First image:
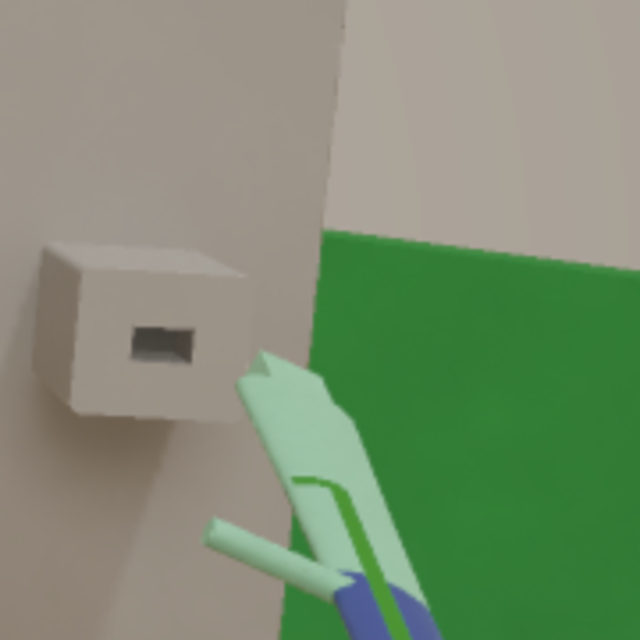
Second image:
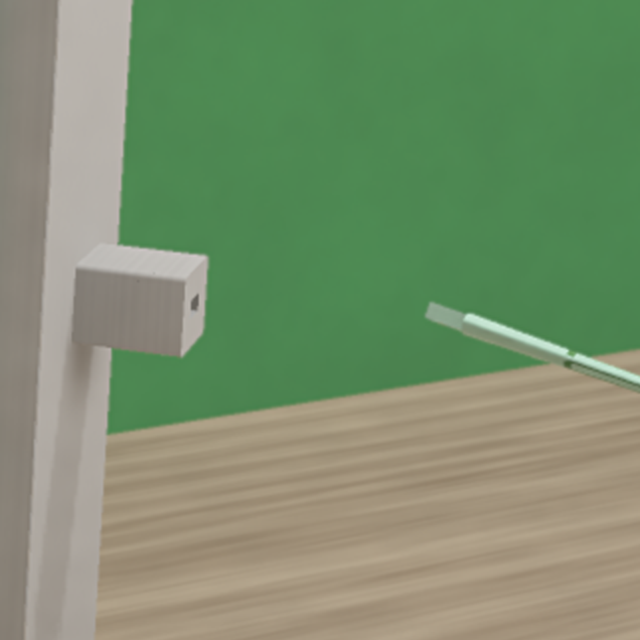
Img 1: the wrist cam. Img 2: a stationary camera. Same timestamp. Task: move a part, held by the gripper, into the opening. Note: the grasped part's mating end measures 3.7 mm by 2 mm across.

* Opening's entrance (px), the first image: [162, 345]
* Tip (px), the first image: [281, 376]
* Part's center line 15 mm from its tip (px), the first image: [327, 481]
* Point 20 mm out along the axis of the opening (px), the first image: [243, 401]
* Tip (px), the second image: [429, 310]
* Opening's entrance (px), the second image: [194, 305]
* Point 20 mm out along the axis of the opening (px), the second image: [350, 325]
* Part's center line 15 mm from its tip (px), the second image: [544, 351]
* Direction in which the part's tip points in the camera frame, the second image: [-0.92, -0.30, 0.26]
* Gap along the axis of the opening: 29.9 mm
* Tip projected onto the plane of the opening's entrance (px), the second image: [194, 282]
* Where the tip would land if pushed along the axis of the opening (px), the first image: [153, 297]

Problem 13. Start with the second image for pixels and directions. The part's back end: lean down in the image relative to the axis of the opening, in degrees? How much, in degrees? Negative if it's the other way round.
+12

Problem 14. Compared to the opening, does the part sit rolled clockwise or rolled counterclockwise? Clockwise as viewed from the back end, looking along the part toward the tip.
Clockwise

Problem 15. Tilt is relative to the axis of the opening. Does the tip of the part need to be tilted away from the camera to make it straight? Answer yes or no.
no

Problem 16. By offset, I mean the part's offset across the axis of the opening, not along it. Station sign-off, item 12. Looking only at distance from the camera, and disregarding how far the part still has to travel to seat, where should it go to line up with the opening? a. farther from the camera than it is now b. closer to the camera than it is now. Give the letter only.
a

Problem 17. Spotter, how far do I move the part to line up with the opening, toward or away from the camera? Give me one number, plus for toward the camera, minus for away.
-1.8 mm
